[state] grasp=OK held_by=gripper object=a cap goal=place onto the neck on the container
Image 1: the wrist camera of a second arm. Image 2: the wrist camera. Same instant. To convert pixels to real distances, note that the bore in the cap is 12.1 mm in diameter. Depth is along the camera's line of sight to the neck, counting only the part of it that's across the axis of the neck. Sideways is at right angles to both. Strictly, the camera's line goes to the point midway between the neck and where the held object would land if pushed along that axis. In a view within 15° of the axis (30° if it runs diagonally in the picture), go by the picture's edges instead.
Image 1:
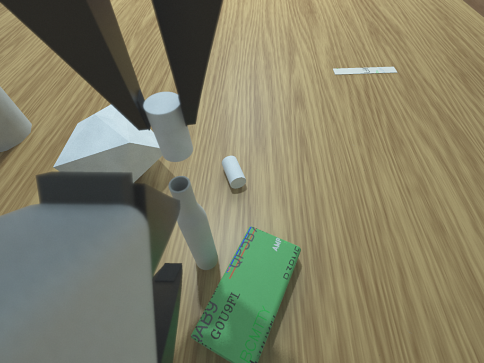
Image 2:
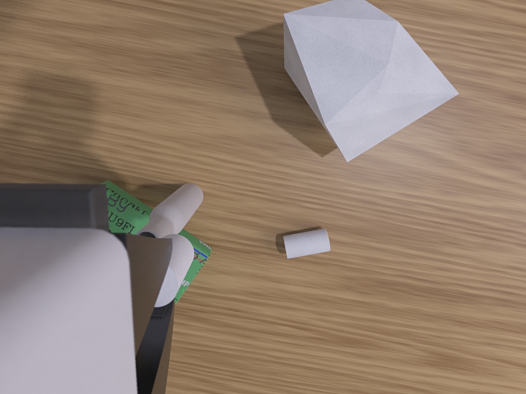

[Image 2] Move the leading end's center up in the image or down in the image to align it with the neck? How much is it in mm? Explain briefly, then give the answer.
Leading end at [174, 252], neck at [146, 241]
Gap along the axis ≈ 9.9 mm
Pushed straight on, it lands at [179, 244]
Its miss has a component of 2.9 px down in the image
Scale that way ≈ 2.15 px/mm
Offset = 2.9 / 2.15 = 1.3 mm
Answer: 1.3 mm up
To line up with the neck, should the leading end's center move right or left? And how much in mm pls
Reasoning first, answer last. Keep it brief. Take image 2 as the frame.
Leading end at [174, 252], neck at [146, 241]
Gap along the axis ≈ 9.9 mm
Pushed straight on, it lands at [179, 244]
Its miss has a component of 32.9 px right
Scale that way ≈ 2.24 px/mm
Offset = 32.9 / 2.24 = 14.7 mm
Answer: 14.7 mm left
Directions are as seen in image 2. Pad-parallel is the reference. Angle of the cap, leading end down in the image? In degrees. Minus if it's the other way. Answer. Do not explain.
0
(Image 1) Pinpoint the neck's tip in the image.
[179, 184]
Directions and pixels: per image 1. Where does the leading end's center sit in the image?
[177, 151]
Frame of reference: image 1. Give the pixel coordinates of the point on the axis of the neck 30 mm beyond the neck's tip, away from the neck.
[164, 143]
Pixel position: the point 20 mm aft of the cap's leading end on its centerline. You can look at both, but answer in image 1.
[168, 121]
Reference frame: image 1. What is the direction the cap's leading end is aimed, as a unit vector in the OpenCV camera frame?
[0.04, 0.61, 0.79]
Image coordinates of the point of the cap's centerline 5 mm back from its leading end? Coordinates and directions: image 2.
[171, 256]
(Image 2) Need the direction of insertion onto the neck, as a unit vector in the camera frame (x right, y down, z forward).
[0.01, -0.20, 0.98]
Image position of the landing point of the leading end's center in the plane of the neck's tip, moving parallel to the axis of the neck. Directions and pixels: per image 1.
[181, 163]
